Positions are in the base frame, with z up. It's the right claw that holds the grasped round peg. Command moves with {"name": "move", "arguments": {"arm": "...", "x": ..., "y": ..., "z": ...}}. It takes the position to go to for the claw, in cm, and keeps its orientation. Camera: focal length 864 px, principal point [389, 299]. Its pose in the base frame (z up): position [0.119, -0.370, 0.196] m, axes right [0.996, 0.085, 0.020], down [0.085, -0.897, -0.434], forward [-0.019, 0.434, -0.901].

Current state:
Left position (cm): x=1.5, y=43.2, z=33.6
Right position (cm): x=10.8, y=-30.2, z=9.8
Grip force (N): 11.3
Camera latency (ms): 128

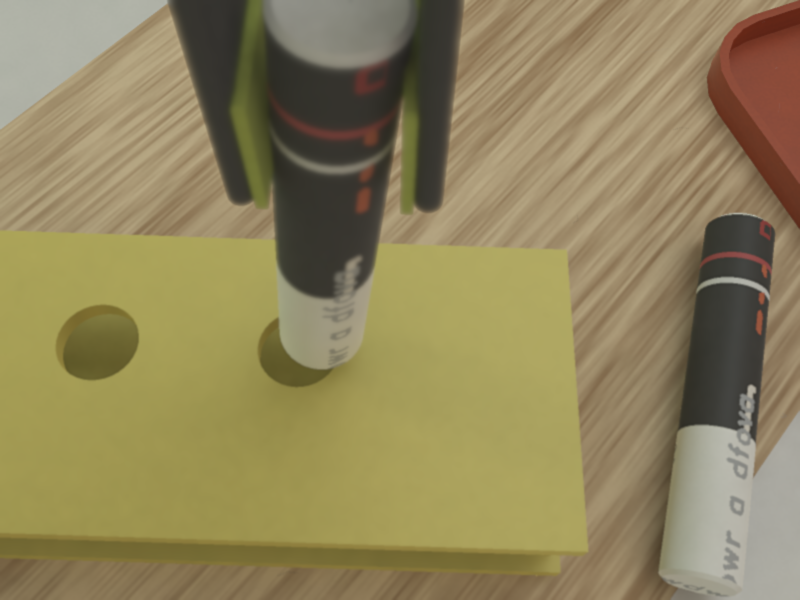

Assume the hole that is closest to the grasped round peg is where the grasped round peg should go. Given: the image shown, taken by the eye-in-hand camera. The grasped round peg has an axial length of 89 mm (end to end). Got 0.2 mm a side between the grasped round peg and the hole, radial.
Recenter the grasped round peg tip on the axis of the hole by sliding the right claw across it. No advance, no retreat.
{"name": "move", "arguments": {"arm": "right", "x": 10.3, "y": -30.4, "z": 9.8}}
